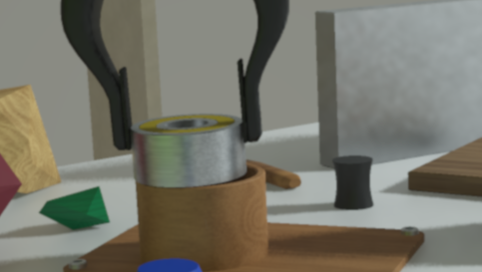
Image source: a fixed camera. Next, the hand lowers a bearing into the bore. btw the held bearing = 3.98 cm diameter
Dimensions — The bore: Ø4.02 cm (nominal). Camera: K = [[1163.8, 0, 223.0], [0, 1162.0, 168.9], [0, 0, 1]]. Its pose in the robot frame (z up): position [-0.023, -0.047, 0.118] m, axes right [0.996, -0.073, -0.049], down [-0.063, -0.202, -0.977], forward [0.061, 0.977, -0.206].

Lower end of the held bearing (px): [190, 173]
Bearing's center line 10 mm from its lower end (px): [188, 146]
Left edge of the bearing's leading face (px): [134, 177]
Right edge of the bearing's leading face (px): [246, 170]
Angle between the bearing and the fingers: 1°
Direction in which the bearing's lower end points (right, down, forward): [0.06, 0.97, 0.21]
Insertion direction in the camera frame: [0.05, 0.98, 0.21]
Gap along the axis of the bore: 0.5 mm
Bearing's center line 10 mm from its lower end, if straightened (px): [188, 146]
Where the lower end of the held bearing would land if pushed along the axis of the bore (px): [190, 175]
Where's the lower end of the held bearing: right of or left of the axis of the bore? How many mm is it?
3.5 mm left
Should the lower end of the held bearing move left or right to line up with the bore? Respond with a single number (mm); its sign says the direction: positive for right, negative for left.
3.5
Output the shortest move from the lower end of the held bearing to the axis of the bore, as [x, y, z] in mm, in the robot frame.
[3.5, 1.4, 0.0]
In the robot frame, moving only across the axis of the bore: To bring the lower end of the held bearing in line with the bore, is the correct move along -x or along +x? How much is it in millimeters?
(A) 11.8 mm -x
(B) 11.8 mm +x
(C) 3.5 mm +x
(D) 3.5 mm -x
C
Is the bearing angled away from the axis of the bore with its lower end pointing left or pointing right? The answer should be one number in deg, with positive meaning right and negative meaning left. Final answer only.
1
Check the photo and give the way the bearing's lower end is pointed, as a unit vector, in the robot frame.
[0.01, 0.01, -1.00]
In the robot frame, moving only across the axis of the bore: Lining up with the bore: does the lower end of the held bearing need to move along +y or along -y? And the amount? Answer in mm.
1.4 mm +y
